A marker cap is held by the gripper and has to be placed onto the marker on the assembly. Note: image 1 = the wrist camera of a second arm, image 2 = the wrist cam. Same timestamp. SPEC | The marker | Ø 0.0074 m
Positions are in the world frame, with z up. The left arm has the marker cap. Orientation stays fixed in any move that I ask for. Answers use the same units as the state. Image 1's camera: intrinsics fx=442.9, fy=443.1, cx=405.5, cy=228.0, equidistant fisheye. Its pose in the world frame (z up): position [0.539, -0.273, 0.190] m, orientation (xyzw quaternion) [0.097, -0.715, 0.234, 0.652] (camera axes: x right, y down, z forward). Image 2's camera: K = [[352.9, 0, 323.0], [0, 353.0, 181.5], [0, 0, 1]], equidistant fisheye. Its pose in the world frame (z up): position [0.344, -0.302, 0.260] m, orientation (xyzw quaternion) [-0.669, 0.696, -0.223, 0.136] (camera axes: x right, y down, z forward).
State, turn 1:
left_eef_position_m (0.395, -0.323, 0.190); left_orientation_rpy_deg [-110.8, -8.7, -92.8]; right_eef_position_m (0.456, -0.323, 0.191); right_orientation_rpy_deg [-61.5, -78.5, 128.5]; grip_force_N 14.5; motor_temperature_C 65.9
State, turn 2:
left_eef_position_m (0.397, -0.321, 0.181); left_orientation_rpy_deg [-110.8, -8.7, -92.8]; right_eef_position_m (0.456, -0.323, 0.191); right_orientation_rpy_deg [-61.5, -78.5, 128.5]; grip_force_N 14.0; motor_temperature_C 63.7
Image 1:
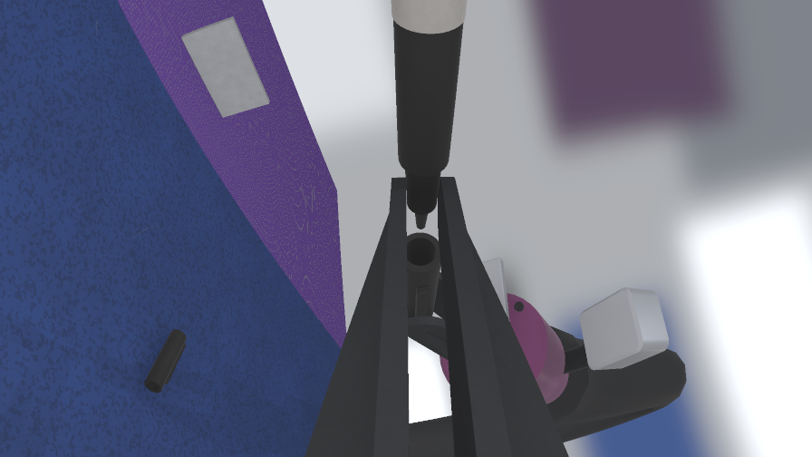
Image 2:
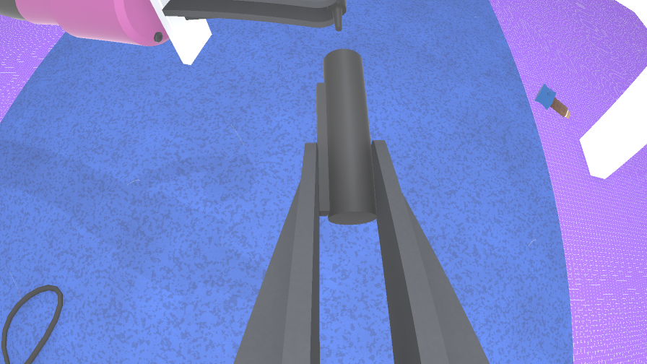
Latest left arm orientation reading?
[-110.8, -8.7, -92.8]

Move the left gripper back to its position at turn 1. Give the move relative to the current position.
(-0.002, -0.002, 0.009)
